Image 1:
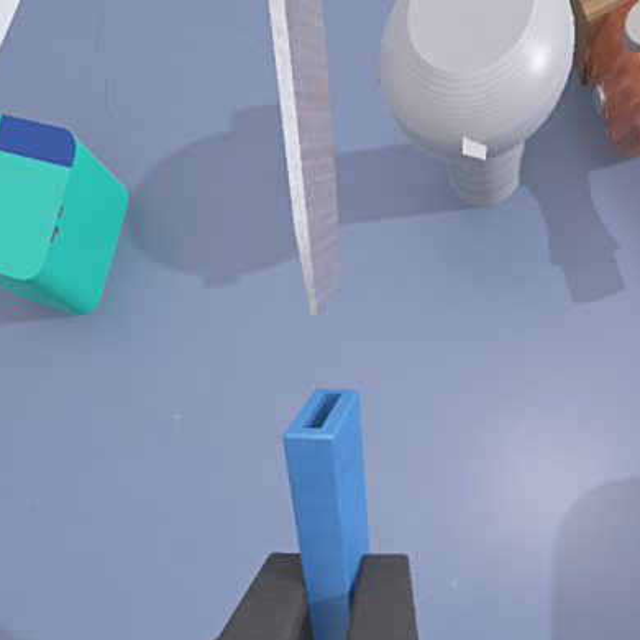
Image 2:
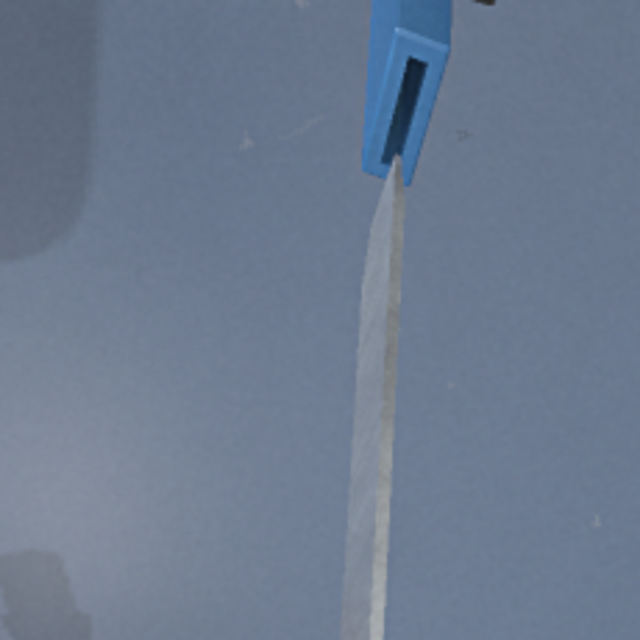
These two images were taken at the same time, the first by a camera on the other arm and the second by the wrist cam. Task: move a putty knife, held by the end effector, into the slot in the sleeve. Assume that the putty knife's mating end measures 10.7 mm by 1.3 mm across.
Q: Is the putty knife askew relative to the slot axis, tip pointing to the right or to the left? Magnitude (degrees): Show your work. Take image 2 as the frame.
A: Tip at [385, 191]
50 mm back along its center line: [363, 585]
If it were straight, that would be at [363, 585]
The difference has a component of 0.0 px to the right
At about 10.12 px/mm, that's 0.0 / 10.12 = 0.0 mm
Its rear end leans asin(0.0 / 50) = 0° that way
Final answer: 0°

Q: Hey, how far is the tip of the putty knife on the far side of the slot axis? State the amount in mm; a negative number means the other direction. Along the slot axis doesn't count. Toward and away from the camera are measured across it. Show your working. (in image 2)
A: Image 2: tip at [385, 191], slot at [403, 115]
Image 1: tip at [325, 307], slot at [323, 409]
Let g be the gap along the axis, d the offset away from image 2's camera, and s the offset to the right in image 2
s ≈ -1.5 mm
In image 2 it looks 6.5 mm out along the axis: 0.58 g + 0.82 d + 0.01 s = 6.5
In image 1 it looks 10.9 mm out along the axis: 0.94 g + 0.35 d + 0.02 s = 10.9
Solving: g = 11.8 mm, d = -0.4 mm
Final answer: -0.4

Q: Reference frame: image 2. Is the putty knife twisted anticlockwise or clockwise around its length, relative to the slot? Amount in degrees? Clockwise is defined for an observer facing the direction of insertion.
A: clockwise, 3°
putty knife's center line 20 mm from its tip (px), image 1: [303, 71]
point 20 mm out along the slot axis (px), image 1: [303, 221]
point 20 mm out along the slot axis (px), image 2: [396, 254]
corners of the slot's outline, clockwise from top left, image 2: [408, 55], [428, 63], [398, 169], [380, 162]
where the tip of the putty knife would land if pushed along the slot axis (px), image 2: [390, 110]
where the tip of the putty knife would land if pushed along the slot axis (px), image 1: [335, 410]
